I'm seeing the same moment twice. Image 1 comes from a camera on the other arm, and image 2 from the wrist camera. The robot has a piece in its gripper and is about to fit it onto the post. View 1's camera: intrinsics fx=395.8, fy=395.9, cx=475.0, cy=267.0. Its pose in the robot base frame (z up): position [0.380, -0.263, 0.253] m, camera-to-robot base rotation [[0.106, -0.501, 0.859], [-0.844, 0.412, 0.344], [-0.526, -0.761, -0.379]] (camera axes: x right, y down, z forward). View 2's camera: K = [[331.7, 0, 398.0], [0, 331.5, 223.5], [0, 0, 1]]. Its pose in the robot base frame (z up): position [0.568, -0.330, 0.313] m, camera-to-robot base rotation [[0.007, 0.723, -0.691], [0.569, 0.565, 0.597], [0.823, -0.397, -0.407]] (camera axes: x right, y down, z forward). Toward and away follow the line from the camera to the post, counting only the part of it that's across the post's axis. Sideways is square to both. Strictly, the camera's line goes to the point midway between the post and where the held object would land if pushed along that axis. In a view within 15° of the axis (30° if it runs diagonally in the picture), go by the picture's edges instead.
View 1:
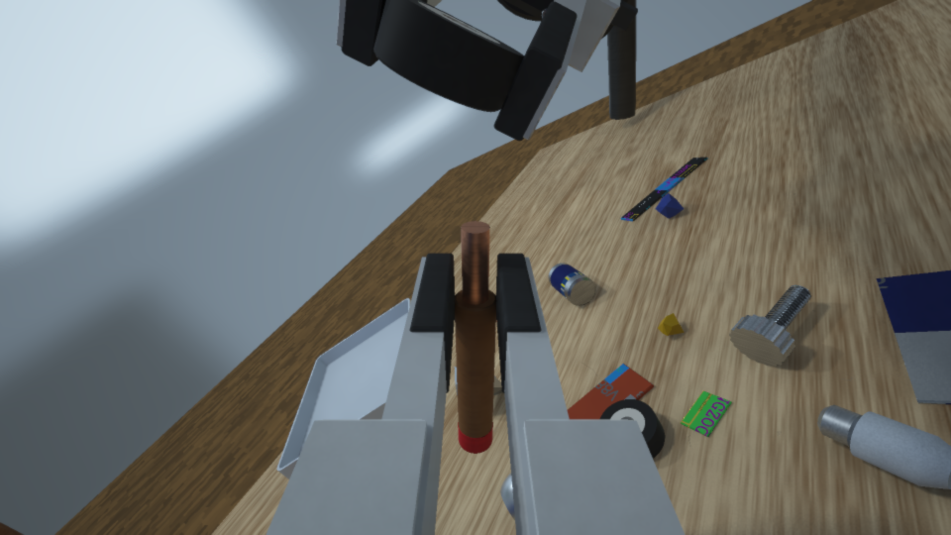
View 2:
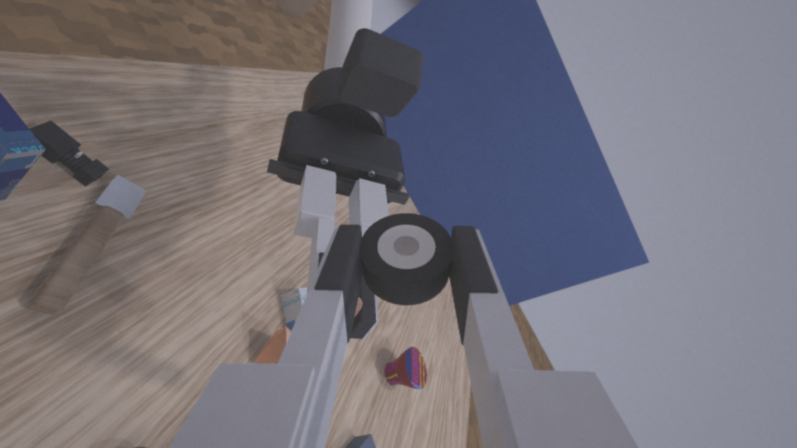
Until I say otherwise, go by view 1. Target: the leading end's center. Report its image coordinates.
[439, 81]

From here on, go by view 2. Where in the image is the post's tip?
[353, 302]

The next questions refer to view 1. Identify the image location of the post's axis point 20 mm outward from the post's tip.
[475, 158]

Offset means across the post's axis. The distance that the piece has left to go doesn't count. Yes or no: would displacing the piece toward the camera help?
Yes

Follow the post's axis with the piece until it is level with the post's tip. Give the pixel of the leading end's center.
[445, 221]

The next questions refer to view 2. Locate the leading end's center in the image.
[406, 268]

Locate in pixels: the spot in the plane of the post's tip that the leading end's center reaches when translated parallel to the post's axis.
[372, 312]

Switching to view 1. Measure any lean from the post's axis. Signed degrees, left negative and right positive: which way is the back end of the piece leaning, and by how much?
+24°

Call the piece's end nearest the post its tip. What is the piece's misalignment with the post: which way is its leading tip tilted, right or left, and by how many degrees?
Left, 24 degrees

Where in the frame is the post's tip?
[475, 227]

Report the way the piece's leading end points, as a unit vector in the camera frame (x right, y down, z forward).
[-0.40, 0.76, 0.50]

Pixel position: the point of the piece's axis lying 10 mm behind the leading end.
[454, 40]

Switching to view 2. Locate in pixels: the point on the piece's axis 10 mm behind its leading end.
[406, 252]

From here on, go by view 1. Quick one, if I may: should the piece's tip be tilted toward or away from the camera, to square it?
Toward

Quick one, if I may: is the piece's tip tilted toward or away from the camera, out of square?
Away

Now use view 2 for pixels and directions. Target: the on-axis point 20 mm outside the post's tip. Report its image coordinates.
[368, 280]

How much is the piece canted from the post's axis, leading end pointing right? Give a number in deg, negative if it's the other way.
21

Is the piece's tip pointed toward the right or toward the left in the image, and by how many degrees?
Toward the right, 21°
